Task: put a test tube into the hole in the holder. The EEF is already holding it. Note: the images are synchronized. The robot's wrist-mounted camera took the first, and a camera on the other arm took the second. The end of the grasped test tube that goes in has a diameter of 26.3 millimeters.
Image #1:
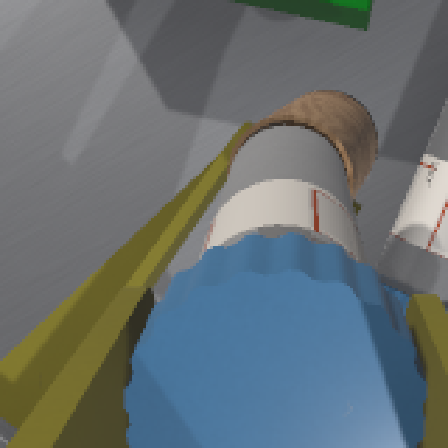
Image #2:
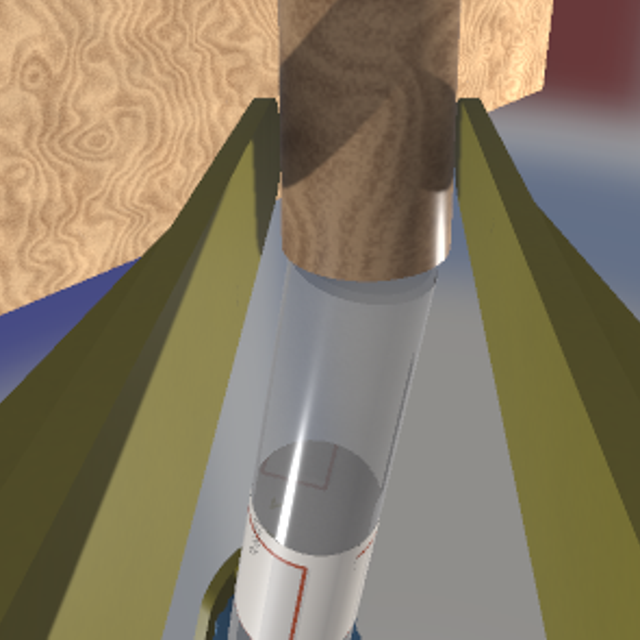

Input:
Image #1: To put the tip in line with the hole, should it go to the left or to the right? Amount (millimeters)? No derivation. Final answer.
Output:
Left, 0.1 mm

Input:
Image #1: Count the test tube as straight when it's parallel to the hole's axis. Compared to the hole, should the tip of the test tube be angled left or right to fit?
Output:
Right.
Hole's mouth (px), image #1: (289, 180)
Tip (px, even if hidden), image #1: (287, 183)
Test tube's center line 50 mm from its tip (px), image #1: (284, 247)
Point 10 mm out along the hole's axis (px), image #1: (280, 189)
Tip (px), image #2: (365, 253)
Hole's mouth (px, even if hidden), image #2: (366, 241)
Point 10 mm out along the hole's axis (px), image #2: (365, 293)
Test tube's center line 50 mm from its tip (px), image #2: (321, 472)
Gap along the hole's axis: 2.3 mm
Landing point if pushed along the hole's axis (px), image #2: (365, 241)
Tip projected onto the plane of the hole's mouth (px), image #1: (289, 181)
